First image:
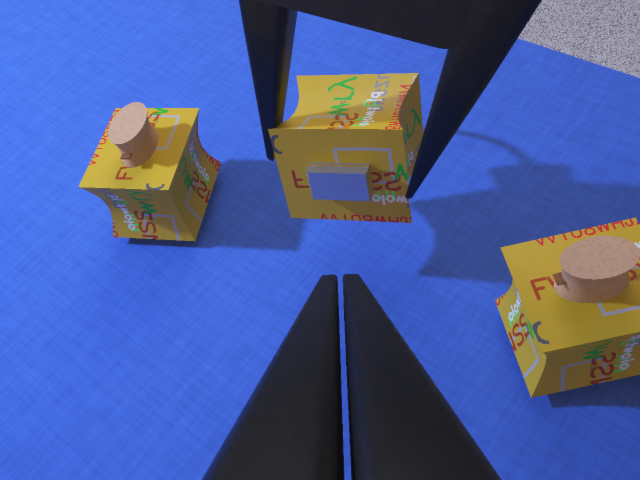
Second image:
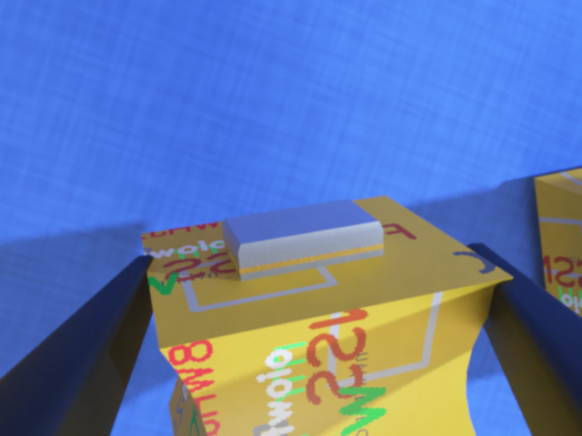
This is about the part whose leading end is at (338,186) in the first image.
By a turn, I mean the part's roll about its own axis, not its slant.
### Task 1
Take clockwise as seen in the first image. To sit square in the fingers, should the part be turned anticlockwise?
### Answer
No

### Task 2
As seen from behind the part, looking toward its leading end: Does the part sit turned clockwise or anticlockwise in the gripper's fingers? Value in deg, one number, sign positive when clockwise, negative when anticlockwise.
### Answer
17

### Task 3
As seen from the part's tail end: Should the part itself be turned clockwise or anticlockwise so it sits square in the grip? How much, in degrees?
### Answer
Anticlockwise, 17 deg

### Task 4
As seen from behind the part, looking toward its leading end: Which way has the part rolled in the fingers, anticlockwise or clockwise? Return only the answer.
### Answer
Clockwise
